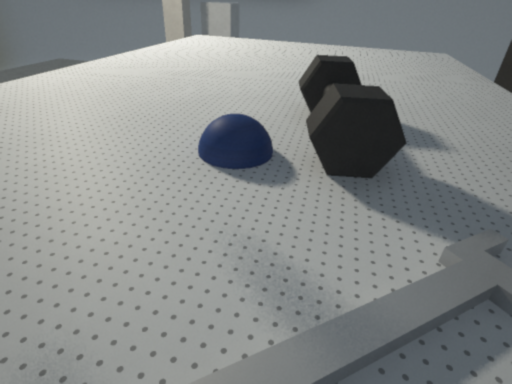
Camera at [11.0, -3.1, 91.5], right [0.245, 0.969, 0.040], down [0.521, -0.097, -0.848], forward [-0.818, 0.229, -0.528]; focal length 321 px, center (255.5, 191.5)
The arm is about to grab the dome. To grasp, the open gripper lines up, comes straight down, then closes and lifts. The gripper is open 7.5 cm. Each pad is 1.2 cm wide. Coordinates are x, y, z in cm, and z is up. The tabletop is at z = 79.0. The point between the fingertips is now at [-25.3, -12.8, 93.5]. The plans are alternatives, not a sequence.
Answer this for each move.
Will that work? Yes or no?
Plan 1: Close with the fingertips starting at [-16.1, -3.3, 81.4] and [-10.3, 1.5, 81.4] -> No
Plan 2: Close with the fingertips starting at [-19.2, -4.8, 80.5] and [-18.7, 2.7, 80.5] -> No
